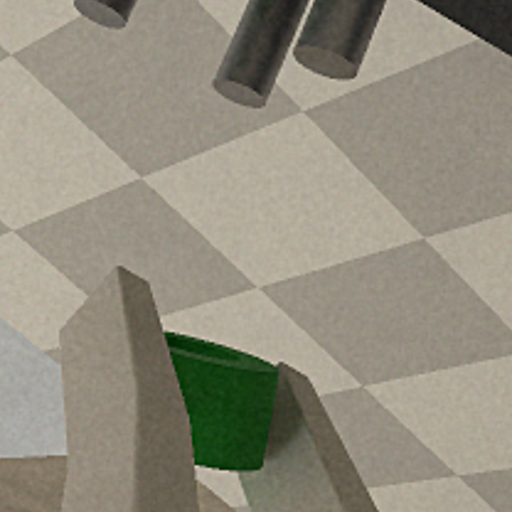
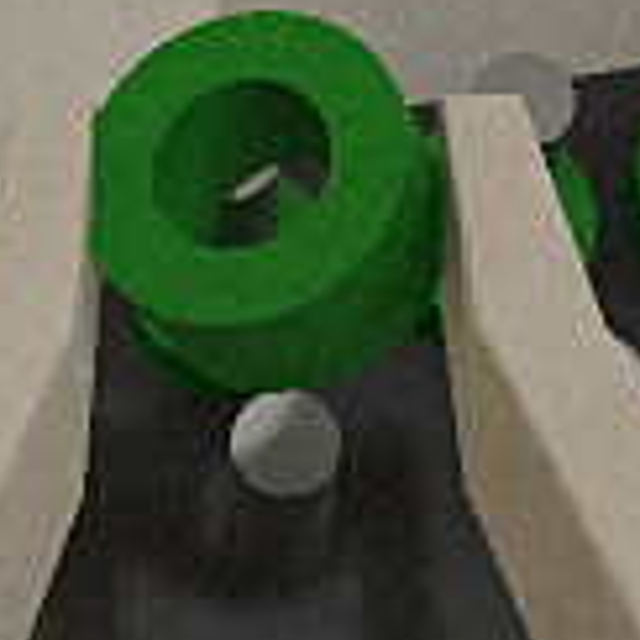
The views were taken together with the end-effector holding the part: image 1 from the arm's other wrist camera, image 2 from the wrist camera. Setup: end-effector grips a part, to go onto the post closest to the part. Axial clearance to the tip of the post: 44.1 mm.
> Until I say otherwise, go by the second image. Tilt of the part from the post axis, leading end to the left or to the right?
right
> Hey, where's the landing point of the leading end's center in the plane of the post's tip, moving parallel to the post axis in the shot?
(286, 410)
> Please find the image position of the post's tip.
(285, 442)
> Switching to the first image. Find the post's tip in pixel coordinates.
(324, 63)
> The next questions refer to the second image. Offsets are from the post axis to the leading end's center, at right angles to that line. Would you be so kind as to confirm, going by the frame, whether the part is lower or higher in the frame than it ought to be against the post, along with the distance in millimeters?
Higher, 2.8 mm
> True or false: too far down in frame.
False
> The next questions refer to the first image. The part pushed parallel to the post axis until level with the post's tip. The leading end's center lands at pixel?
(311, 64)
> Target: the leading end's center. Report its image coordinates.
(195, 347)
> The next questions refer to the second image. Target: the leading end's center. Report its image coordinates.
(294, 240)
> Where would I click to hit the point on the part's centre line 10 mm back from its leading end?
(250, 177)
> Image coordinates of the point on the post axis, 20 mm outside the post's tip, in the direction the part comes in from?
(288, 378)
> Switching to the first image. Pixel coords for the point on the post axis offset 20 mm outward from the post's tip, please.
(274, 186)
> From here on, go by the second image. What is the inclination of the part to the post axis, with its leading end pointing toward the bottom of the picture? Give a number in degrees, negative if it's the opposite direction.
5
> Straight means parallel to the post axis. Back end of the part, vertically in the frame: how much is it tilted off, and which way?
5°, up
